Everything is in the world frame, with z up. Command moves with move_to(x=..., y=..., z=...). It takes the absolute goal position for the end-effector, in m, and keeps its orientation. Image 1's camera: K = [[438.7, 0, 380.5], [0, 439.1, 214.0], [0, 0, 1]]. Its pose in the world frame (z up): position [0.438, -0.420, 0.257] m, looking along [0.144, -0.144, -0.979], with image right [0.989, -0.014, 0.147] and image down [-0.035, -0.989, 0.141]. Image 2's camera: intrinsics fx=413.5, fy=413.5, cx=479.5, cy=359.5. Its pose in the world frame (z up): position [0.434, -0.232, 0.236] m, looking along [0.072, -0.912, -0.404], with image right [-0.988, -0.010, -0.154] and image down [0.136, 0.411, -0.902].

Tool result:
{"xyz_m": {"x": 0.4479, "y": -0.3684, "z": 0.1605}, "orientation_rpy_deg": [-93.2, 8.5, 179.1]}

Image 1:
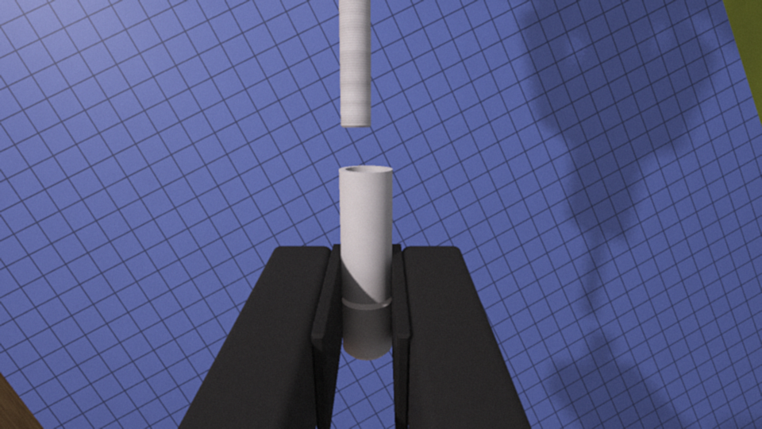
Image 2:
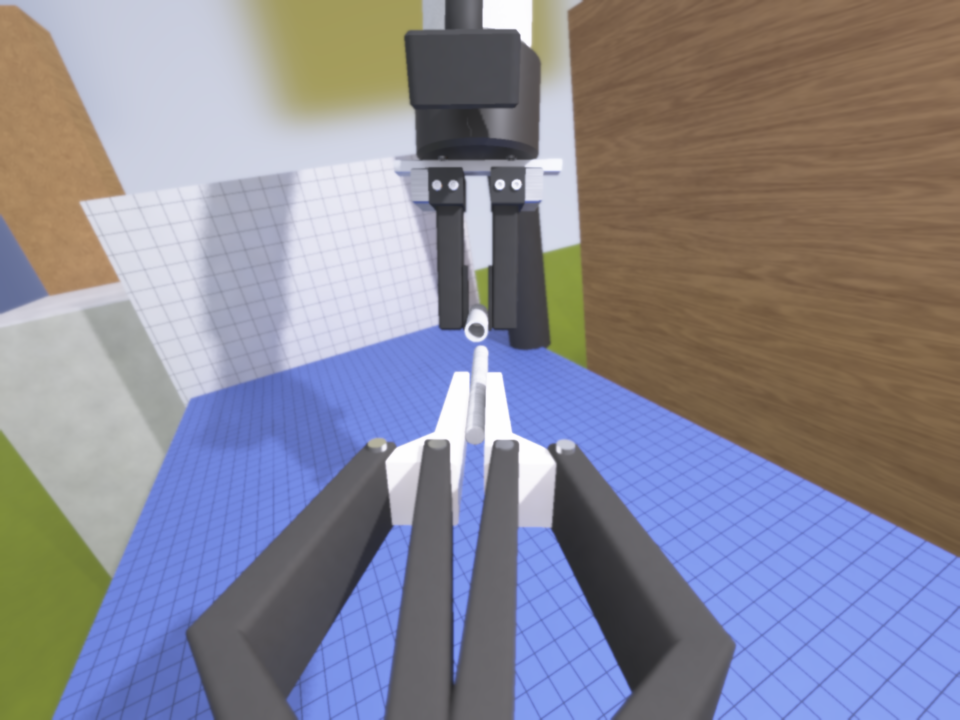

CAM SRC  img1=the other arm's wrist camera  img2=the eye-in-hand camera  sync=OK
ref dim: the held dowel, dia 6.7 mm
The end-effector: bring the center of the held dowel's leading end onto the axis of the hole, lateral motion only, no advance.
move_to(x=0.4490, y=-0.3692, z=0.1690)

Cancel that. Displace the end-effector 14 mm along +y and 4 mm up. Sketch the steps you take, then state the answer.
Now at {"x": 0.4479, "y": -0.3684, "z": 0.1605}
Move by {"x": 0.0000, "y": 0.0140, "z": 0.0040}
x: 0.4479 + 0.0000 = 0.4479
y: -0.3684 + 0.0140 = -0.3544
z: 0.1605 + 0.0040 = 0.1645
Answer: move_to(x=0.4479, y=-0.3544, z=0.1645)
